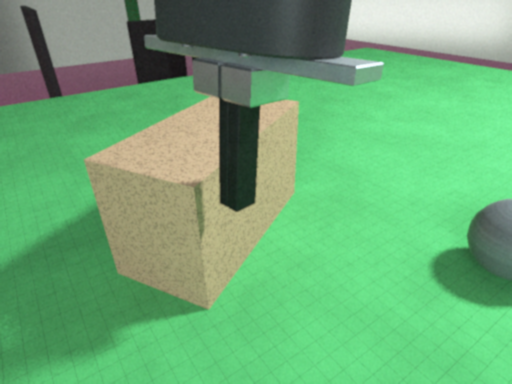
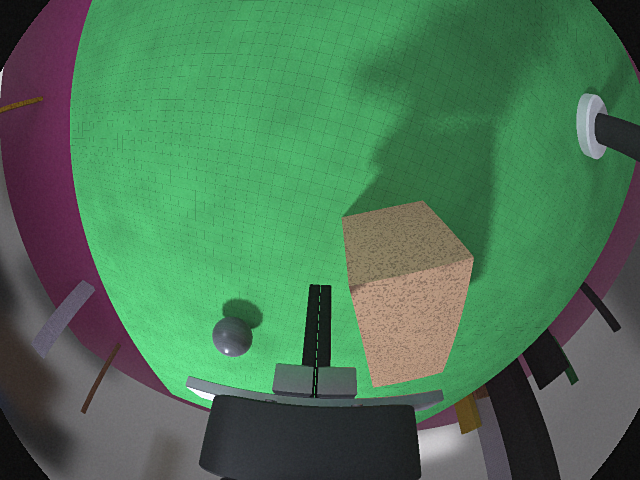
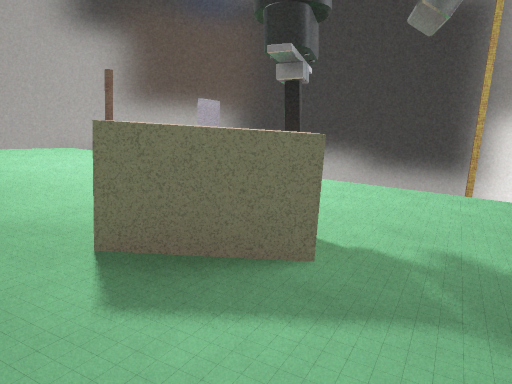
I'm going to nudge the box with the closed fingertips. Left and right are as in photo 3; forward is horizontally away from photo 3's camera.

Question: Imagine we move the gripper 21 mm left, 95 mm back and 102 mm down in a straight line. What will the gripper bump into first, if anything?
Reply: The box
